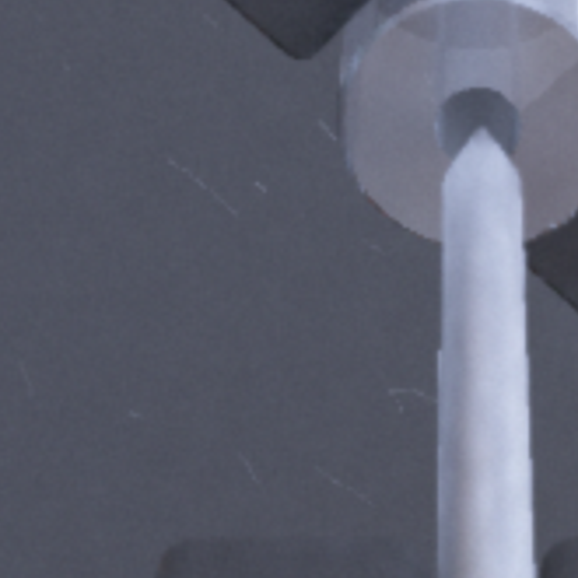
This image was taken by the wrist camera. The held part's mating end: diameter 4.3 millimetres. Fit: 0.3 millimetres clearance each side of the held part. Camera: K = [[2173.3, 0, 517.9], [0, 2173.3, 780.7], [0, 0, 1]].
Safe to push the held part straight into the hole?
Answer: Yes. It's lined up and straight, so guide it straight in.
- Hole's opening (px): (478, 127)
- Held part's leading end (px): (481, 132)
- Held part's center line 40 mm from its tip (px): (484, 560)
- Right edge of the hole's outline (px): (521, 127)
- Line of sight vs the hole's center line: 27 degrees
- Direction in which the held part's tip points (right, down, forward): [-0.02, -0.69, 0.72]
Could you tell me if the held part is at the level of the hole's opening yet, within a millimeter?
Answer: Yes
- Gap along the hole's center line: 0 mm
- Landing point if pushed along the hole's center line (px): (481, 131)
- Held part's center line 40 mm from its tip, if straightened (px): (485, 562)
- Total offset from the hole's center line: 0 mm
